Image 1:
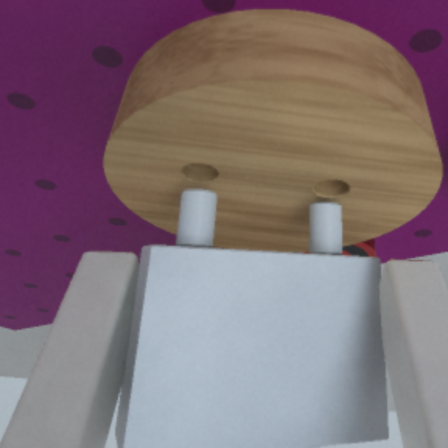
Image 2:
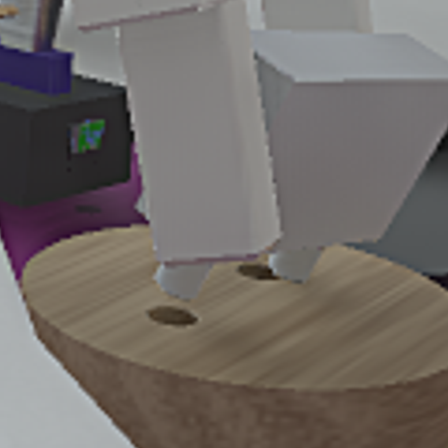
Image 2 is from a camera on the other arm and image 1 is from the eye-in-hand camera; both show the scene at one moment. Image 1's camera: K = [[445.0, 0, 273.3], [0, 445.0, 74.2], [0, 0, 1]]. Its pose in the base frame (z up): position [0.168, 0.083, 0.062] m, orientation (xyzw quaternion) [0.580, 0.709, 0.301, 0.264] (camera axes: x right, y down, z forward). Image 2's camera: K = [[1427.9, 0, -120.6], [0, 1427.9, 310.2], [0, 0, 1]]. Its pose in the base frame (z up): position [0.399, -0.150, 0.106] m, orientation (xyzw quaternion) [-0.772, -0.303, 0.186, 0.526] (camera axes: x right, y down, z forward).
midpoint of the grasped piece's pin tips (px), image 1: [265, 197]
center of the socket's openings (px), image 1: [267, 181]
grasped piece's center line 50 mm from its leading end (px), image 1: [254, 430]
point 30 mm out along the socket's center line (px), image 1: [262, 303]
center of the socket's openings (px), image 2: [218, 292]
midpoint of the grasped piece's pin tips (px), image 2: [232, 280]
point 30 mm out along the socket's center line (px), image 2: [237, 150]
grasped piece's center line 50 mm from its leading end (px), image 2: [352, 60]
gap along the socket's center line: 3.4 mm
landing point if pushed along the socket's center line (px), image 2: [230, 295]
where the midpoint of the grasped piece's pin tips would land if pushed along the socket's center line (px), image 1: [266, 186]
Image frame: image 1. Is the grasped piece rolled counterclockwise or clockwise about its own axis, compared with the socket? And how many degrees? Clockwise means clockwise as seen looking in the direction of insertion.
clockwise, 12 degrees
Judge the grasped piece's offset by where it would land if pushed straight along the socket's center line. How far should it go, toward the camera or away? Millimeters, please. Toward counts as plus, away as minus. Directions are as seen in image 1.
+2.6 mm
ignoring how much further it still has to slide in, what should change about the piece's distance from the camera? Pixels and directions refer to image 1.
make it closer
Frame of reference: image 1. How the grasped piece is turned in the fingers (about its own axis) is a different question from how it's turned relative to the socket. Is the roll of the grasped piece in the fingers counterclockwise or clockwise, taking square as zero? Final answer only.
clockwise
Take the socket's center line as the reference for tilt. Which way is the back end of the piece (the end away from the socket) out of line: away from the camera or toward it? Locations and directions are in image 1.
Away from the camera
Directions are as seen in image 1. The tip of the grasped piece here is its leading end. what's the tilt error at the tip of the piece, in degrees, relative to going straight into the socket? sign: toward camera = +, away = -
+20°
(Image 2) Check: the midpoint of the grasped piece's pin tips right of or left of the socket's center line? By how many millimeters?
right, 2.4 mm
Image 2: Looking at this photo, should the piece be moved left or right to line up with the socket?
It should be moved left.
